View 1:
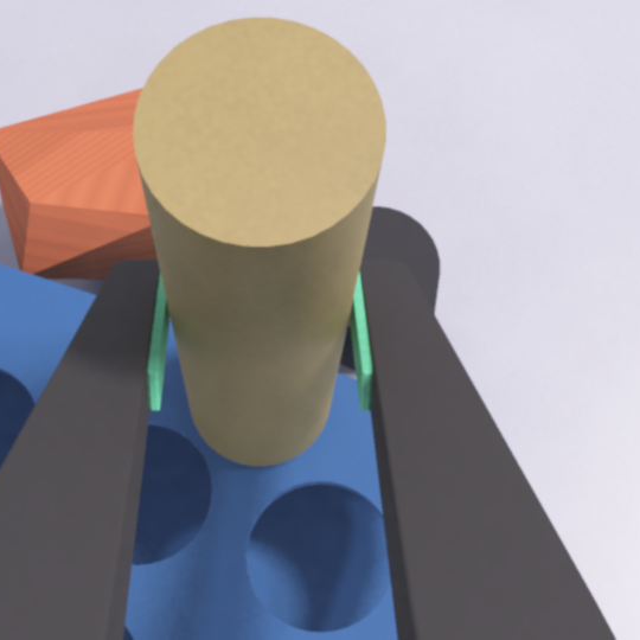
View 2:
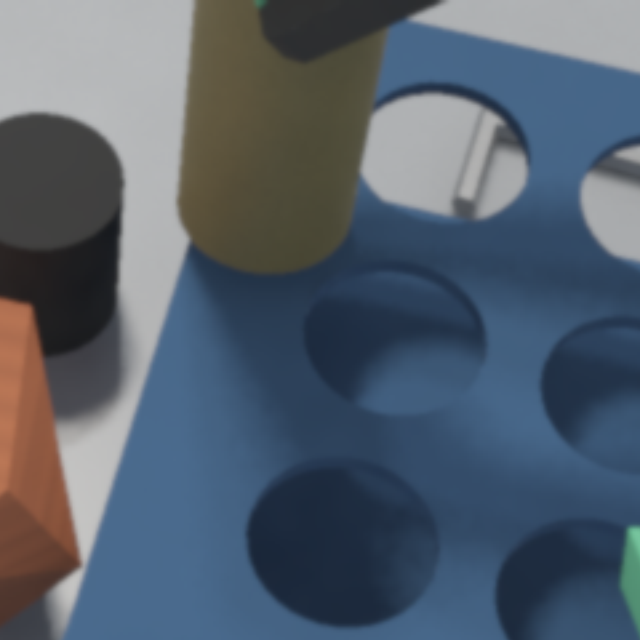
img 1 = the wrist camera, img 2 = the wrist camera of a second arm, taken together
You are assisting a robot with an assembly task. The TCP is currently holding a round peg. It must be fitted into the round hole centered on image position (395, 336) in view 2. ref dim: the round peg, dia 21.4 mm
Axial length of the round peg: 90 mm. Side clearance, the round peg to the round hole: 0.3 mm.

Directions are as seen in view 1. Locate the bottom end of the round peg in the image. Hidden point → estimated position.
(259, 396)
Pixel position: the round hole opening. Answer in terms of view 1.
(139, 491)
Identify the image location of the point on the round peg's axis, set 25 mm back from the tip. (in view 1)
(259, 349)
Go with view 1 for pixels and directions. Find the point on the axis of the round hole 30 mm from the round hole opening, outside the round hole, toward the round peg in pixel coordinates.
(99, 447)
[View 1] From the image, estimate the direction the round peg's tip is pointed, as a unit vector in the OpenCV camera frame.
[0.02, 0.31, 0.95]
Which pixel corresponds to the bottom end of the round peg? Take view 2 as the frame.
(264, 205)
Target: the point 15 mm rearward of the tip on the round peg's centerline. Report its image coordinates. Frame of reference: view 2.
(276, 116)
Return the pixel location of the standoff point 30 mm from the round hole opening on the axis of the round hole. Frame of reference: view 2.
(439, 176)
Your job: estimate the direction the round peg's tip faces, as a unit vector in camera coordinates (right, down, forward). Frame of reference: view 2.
[-0.03, 0.51, 0.86]
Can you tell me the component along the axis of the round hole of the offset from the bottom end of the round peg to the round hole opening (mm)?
2.0
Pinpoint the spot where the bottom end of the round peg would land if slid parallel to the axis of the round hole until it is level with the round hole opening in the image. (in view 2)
(262, 216)
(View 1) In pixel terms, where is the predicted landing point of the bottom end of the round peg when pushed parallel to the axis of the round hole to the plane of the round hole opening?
(260, 400)
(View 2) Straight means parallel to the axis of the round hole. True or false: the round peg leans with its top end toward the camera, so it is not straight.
False
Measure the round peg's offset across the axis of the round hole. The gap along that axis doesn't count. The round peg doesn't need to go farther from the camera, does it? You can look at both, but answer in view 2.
No, it doesn't.
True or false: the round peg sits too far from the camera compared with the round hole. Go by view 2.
True
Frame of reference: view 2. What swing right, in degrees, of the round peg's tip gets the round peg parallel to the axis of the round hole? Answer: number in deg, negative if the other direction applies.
-1
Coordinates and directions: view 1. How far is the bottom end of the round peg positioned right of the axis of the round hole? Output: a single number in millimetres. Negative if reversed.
18.4
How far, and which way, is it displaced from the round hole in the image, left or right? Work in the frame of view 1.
18.4 mm right
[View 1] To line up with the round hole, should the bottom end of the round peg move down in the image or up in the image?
down
